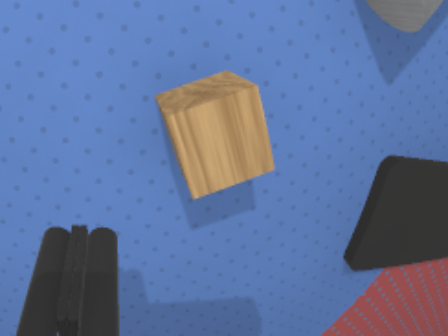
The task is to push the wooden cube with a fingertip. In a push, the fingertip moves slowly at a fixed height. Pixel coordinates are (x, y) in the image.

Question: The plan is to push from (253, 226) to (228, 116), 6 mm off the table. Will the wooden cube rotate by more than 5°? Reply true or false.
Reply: true
